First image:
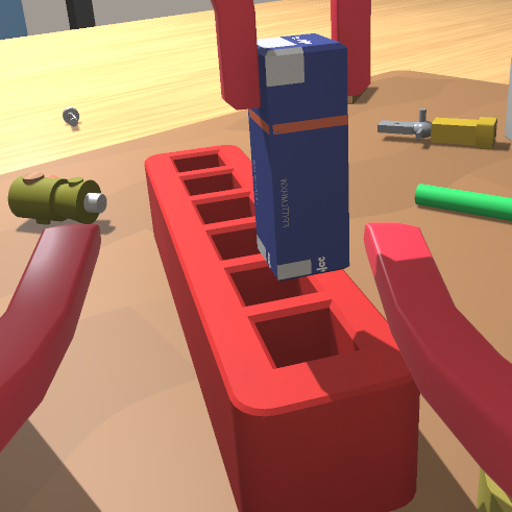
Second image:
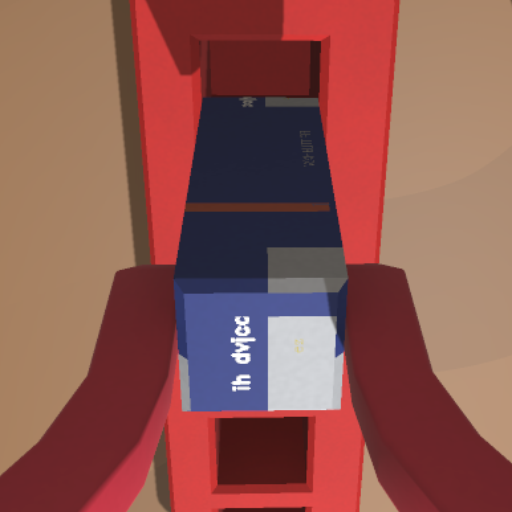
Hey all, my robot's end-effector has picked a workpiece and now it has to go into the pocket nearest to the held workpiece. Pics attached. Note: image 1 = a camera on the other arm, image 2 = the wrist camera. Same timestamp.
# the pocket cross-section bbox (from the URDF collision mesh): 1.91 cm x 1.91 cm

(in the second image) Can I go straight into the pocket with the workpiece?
Yes. It's lined up and straight, so guide it straight in.
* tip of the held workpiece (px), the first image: (302, 260)
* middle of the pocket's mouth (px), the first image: (305, 331)
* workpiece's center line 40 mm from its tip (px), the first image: (294, 78)
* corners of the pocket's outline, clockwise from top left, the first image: (253, 318), (329, 302), (360, 345), (277, 364)
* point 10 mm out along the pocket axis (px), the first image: (303, 293)
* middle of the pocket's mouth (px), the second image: (260, 100)
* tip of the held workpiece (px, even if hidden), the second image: (260, 147)
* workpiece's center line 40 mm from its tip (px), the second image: (261, 309)
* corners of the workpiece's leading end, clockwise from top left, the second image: (210, 101), (310, 101), (307, 190), (213, 190)
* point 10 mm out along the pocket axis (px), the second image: (260, 124)
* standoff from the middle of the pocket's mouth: 18.2 mm
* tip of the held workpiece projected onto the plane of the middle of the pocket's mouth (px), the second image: (260, 100)
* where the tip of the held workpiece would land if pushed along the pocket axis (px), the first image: (305, 331)
